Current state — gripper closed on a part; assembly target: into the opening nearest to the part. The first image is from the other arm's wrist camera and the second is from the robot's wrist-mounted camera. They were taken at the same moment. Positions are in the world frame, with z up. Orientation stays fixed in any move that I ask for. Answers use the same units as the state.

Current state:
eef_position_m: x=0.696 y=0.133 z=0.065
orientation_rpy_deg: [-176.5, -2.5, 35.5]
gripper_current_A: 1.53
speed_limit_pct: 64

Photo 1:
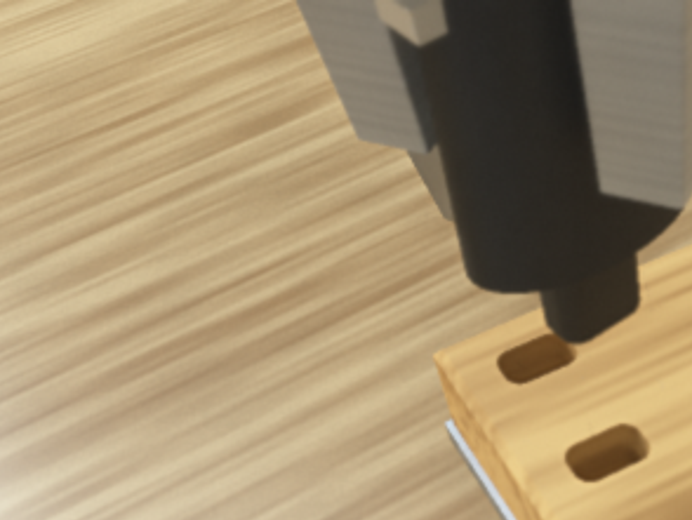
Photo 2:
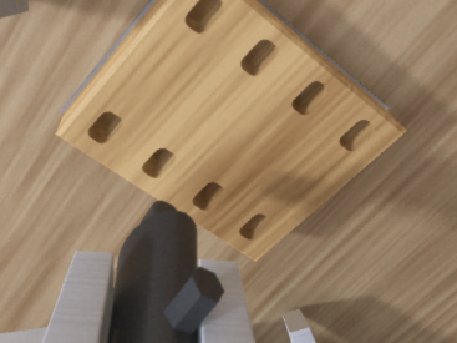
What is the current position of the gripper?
x=0.696 y=0.133 z=0.065

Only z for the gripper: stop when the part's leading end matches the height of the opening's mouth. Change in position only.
x=0.000 y=0.000 z=-0.022

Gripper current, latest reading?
1.53 A
